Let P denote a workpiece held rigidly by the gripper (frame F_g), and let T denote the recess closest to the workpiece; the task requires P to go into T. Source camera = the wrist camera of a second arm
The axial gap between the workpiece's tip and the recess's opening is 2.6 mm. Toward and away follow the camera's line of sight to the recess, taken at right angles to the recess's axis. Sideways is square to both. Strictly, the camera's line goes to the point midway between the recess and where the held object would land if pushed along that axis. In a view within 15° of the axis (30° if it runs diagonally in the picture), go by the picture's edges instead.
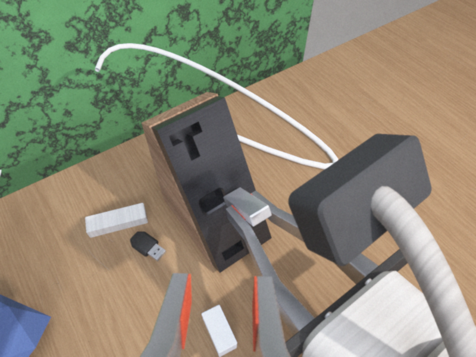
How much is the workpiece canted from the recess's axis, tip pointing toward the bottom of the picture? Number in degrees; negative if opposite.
-1.9

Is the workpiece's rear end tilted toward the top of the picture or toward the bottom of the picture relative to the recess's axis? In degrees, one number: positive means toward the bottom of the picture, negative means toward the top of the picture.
1.9

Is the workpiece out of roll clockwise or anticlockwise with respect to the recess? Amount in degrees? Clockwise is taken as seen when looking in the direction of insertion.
0.0°

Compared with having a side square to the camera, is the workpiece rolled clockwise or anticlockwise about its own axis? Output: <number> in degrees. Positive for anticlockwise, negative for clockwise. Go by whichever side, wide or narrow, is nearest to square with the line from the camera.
-29.5

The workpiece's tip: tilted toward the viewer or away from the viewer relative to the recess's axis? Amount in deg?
Away, 1.1°

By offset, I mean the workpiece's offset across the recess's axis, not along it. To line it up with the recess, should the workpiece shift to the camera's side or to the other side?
the camera's side

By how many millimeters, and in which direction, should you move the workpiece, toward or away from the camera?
12.0 mm toward the camera
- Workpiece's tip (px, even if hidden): (233, 196)
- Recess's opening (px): (213, 201)
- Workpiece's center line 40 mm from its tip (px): (257, 213)
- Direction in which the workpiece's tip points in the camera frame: [-0.47, -0.29, 0.83]
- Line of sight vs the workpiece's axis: 34.3°
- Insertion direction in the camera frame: [-0.50, -0.27, 0.82]
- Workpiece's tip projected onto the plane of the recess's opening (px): (231, 195)
